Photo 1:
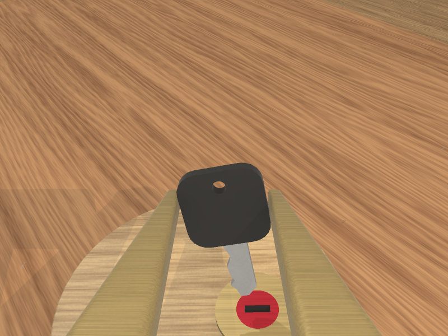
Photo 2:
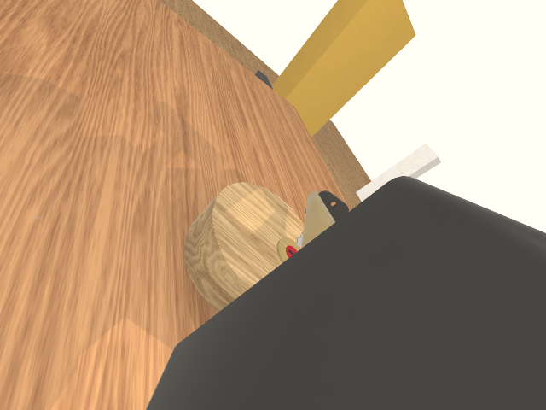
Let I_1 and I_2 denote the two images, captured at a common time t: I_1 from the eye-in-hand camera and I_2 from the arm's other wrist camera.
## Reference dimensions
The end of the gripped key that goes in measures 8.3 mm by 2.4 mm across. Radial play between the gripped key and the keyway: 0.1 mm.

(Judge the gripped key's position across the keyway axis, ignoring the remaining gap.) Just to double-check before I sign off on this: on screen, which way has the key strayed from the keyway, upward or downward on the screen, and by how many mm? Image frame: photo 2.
Upward, 3.5 mm
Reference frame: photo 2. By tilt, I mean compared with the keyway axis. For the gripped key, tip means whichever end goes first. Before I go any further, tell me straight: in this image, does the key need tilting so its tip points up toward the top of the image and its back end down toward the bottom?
Yes
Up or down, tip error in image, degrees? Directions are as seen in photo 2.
Down 14°
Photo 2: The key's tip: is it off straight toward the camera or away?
Toward, by 9°.
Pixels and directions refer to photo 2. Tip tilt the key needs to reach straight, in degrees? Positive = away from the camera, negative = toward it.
+9°
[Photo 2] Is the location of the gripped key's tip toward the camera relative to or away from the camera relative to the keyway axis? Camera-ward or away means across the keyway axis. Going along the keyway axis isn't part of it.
toward
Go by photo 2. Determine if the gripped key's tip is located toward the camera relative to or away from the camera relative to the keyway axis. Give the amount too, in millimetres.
toward, 1.4 mm
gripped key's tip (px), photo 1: (245, 292)
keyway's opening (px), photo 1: (257, 308)
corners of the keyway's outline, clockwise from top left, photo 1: (244, 305), (270, 305), (270, 312), (244, 312)
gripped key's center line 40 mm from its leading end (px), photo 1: (219, 186)
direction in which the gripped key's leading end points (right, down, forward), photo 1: [0.20, 0.88, 0.43]
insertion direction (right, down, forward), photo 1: [0.07, 0.75, 0.66]
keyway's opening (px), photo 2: (292, 253)
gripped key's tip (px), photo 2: (297, 244)
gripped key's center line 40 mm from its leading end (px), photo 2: (332, 204)
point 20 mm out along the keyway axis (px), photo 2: (311, 241)
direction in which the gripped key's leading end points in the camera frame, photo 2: [-0.58, 0.75, 0.31]
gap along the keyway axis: 9.2 mm
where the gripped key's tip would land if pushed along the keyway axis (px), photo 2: (289, 250)
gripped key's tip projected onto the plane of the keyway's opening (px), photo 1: (246, 308)
